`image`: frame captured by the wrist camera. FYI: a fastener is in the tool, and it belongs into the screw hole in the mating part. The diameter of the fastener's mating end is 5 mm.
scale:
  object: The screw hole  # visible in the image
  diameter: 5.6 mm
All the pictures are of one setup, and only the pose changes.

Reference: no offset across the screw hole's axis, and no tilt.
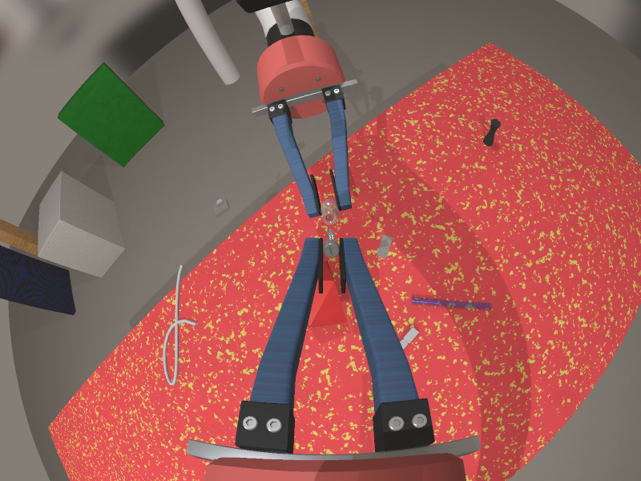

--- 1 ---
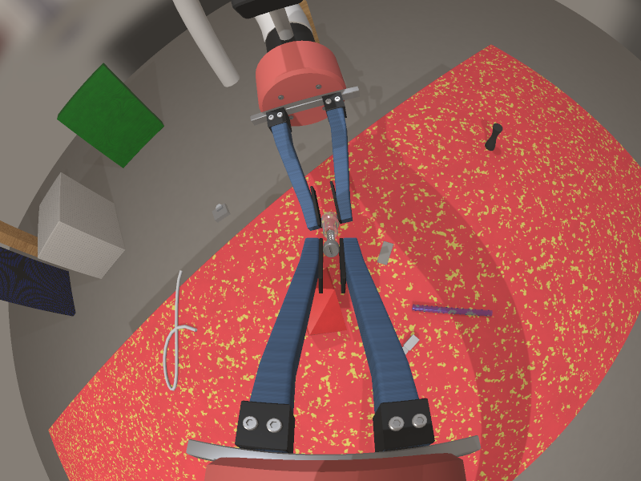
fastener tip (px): (330,232)
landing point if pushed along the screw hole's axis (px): (330,223)
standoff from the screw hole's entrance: 13.7 mm

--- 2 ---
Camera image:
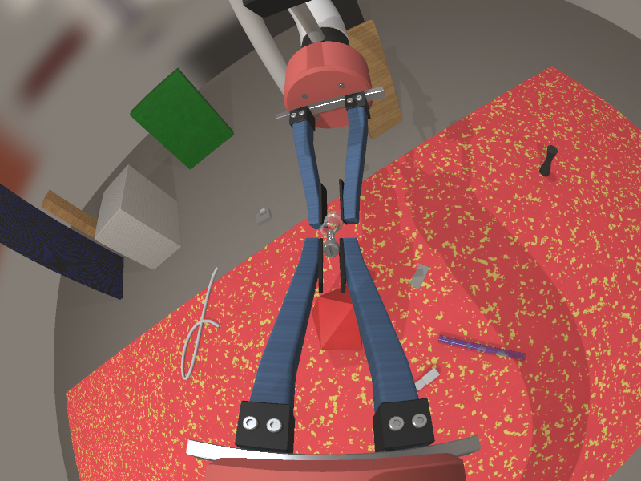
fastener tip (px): (330,232)
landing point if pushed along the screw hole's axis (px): (331,232)
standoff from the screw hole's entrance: 1.4 mm
